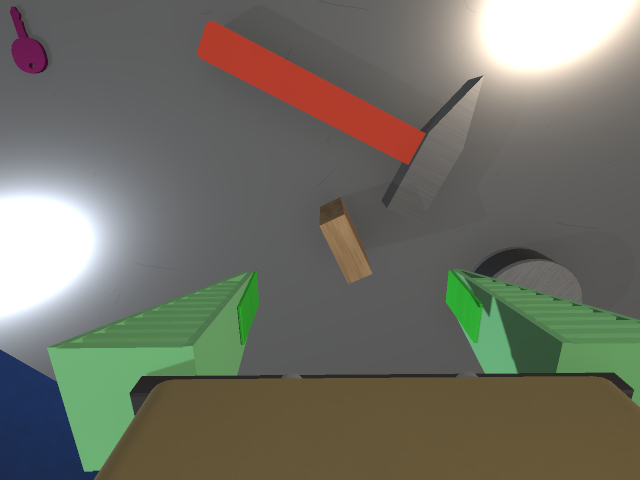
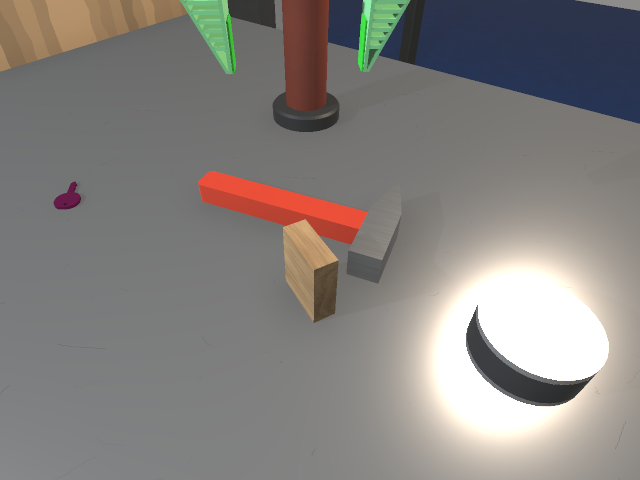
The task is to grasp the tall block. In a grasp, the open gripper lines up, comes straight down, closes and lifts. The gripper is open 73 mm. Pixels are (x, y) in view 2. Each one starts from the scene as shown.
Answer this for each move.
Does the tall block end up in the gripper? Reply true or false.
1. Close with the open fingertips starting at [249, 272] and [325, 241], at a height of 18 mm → true
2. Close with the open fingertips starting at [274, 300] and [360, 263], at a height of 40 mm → true
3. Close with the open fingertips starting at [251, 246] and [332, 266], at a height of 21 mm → false
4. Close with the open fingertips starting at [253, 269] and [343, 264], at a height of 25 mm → true
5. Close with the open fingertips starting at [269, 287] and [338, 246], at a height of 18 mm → true
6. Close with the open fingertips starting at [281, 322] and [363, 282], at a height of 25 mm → true
